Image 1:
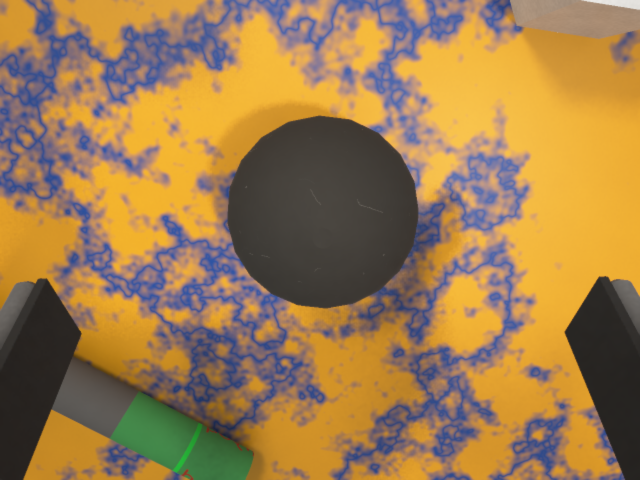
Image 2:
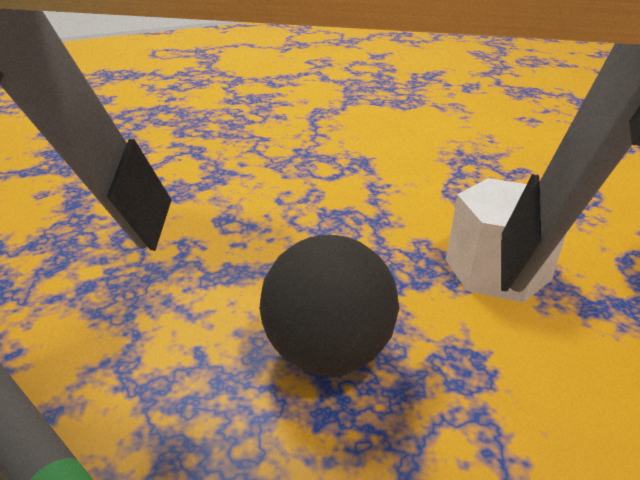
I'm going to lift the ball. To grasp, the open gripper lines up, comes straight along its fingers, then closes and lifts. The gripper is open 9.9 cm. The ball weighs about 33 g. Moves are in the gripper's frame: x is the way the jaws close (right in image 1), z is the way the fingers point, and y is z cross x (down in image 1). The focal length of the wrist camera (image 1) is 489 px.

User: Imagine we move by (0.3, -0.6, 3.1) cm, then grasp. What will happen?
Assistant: It's held firmly, and lifts cleanly.
